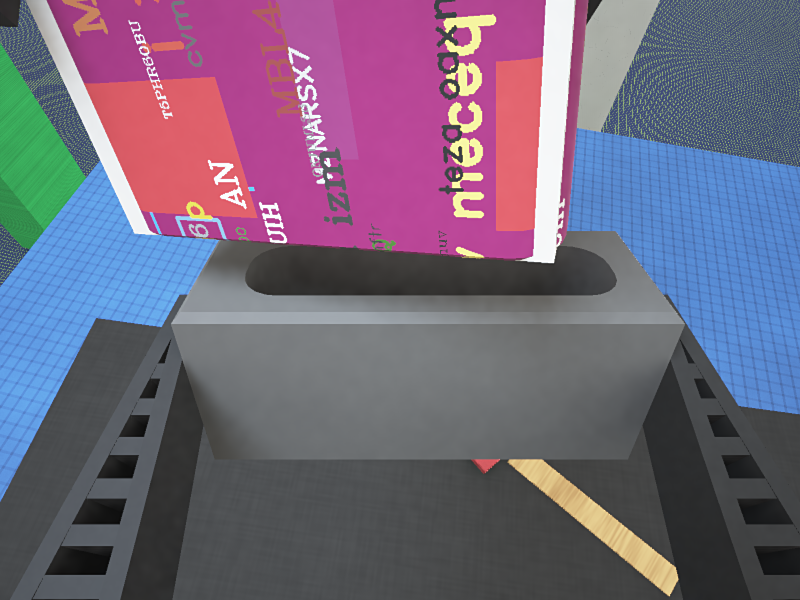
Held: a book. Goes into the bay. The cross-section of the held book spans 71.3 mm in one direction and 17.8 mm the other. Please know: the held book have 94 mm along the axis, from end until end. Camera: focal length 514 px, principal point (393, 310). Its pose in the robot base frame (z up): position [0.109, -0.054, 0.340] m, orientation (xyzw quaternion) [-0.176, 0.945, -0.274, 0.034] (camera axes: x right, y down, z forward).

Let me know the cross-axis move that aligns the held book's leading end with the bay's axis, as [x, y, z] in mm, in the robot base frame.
[-11.8, -15.2, -3.5]

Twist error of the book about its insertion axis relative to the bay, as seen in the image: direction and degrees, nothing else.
clockwise 19°

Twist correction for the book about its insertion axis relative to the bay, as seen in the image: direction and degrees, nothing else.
counterclockwise 19°

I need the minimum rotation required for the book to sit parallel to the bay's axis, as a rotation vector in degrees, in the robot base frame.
[2, -6, -3]

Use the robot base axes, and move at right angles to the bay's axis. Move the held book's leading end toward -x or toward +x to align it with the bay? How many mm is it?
11.8 mm -x

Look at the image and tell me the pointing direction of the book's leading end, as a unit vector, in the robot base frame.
[-0.27, 0.29, -0.92]

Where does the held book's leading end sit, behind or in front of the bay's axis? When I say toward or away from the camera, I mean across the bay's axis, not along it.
in front

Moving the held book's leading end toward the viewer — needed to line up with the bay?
no

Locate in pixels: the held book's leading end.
(337, 221)

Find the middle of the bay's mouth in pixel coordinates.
(429, 268)

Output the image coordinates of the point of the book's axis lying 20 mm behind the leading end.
(311, 93)

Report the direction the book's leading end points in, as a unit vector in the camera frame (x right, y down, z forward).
[0.12, 0.80, 0.59]

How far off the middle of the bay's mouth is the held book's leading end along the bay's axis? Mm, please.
15.7 mm

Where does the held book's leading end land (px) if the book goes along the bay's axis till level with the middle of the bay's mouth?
(343, 300)

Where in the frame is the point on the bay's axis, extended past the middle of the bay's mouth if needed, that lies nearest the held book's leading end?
(433, 194)
